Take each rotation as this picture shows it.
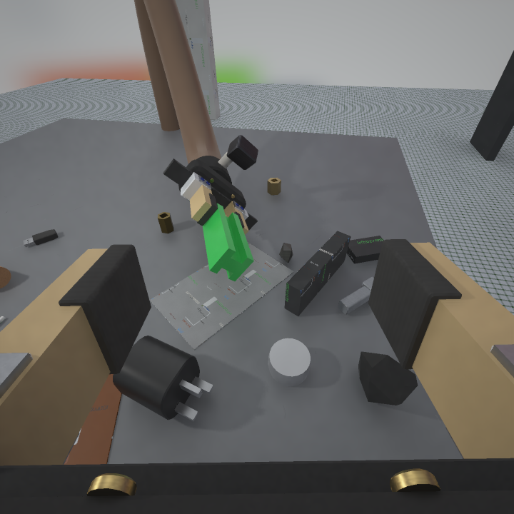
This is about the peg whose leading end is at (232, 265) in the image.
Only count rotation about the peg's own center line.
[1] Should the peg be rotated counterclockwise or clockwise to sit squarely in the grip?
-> Clockwise
